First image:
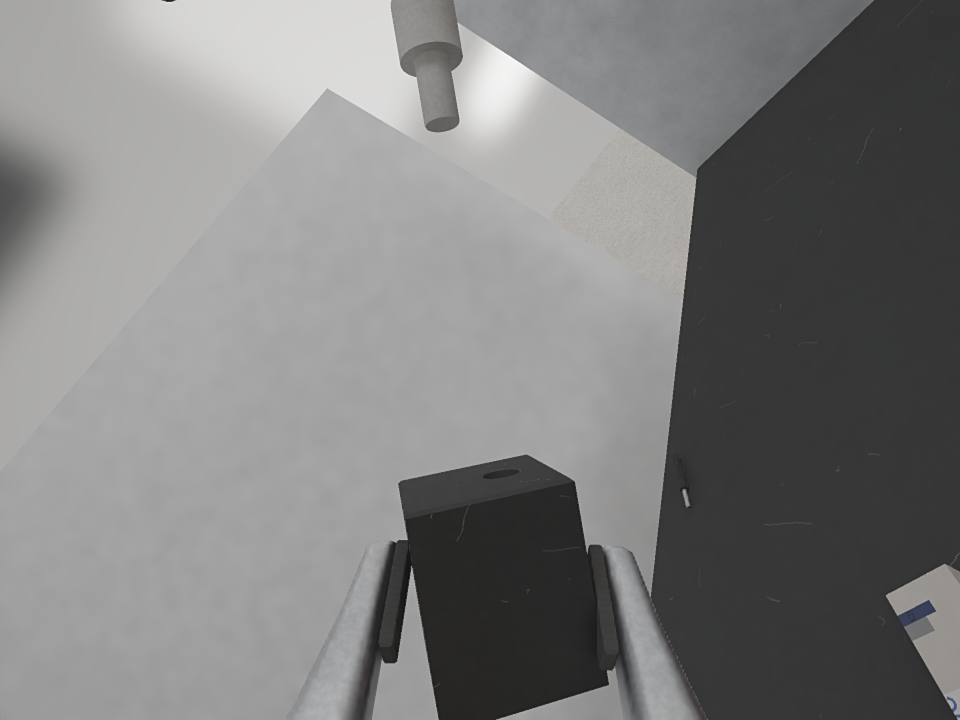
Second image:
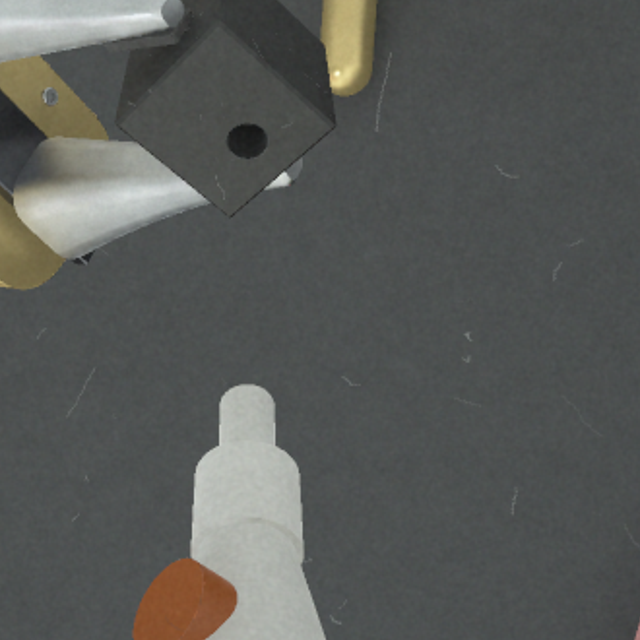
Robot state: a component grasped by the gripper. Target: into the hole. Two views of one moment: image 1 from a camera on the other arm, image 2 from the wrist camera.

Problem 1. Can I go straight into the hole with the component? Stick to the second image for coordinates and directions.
Yes. It's lined up and straight, so slide it straight in.
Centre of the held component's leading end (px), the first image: (442, 124)
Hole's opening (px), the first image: (501, 473)
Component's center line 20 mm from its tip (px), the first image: (424, 20)
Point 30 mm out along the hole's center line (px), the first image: (474, 316)
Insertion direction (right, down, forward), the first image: [0.17, 0.99, 0.00]
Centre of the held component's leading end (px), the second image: (247, 403)
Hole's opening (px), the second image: (247, 141)
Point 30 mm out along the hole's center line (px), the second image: (247, 237)
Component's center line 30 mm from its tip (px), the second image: (247, 608)
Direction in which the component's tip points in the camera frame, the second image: [0.04, -0.59, 0.80]
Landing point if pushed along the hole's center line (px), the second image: (247, 141)
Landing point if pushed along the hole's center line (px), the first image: (501, 473)
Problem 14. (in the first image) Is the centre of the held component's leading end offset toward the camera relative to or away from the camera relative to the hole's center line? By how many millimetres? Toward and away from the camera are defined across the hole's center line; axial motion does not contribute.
0 mm
